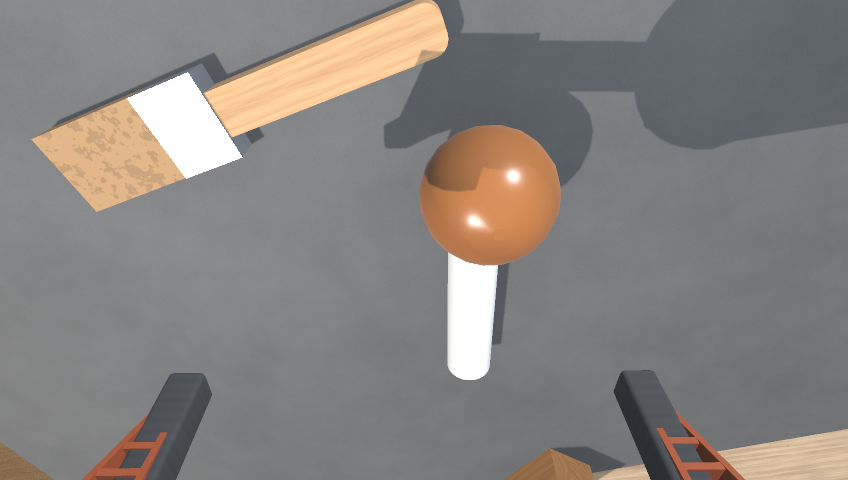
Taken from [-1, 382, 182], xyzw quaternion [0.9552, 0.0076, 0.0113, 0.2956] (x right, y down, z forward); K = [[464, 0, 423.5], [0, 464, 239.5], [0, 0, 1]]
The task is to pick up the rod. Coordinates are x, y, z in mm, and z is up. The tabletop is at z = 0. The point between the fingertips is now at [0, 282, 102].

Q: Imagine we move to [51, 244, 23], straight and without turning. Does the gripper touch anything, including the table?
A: No

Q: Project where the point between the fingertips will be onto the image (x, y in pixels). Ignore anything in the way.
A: [526, 294]

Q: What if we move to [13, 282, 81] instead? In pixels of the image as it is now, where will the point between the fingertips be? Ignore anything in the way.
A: [458, 325]

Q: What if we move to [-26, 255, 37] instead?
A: [350, 296]
